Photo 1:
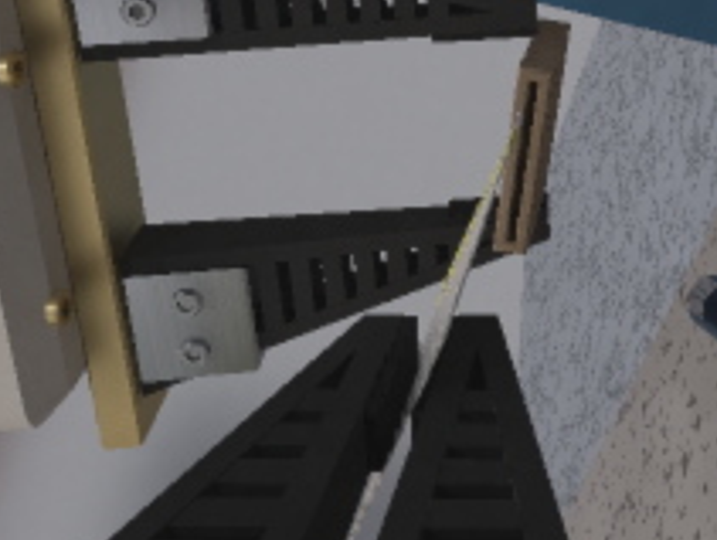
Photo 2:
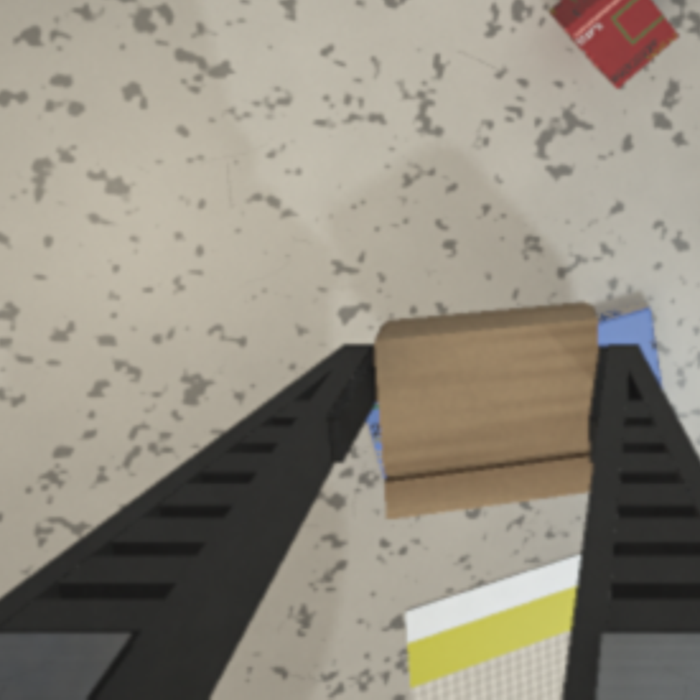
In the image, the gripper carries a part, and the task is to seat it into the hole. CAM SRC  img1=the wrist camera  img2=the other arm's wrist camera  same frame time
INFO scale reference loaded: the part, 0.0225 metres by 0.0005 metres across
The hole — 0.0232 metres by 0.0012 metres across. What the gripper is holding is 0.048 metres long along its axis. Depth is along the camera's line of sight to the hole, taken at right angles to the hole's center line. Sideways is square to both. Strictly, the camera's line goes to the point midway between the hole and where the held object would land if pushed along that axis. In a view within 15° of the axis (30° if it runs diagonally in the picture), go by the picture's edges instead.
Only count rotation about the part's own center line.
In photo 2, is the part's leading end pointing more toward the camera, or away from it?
toward
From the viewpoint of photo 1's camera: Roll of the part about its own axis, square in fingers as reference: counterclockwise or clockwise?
clockwise
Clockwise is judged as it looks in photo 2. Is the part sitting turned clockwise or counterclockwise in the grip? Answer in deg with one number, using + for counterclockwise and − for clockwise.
24
